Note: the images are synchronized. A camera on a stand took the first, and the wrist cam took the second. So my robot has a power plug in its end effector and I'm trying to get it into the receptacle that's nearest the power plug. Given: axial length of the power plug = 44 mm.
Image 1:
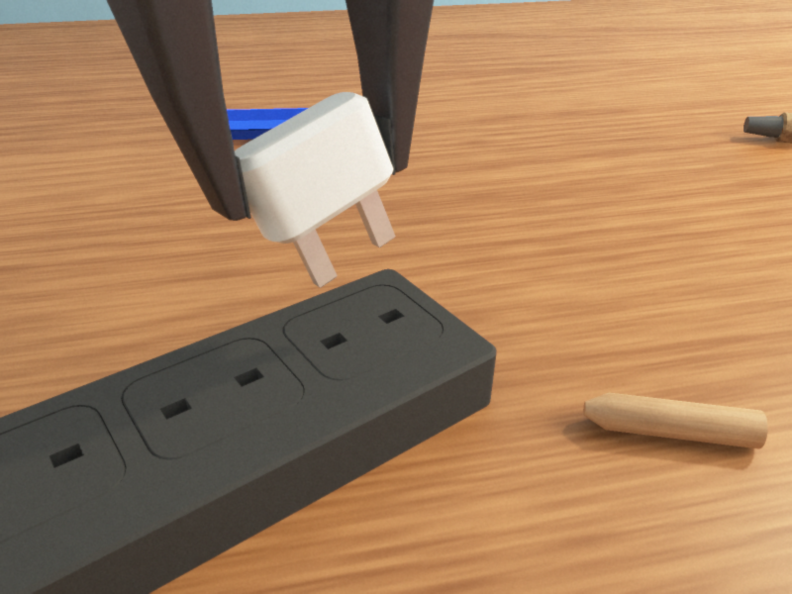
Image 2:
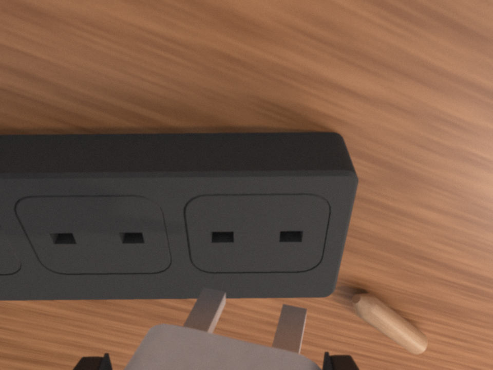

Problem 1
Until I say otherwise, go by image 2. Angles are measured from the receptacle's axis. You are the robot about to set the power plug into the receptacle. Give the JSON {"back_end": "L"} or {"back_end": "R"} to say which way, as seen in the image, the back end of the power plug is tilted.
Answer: {"back_end": "L"}

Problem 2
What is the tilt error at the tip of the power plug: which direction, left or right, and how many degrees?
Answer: Right, 15°

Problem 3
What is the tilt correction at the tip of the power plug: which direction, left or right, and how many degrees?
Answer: Left, 15°

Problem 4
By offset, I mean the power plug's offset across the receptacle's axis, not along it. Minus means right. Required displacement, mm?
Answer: -1 mm

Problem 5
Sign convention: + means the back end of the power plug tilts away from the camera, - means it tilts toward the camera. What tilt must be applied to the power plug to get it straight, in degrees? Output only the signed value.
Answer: +13

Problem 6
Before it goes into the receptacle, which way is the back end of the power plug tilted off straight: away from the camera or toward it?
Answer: The back end is tilted 13° toward the camera.

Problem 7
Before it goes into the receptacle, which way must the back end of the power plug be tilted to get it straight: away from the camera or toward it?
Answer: The back end must be tilted 13° away from the camera.

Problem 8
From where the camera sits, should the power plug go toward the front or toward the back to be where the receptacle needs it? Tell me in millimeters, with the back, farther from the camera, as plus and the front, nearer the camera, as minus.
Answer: +1 mm

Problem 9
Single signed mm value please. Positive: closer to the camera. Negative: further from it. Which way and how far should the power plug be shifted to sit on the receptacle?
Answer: -1
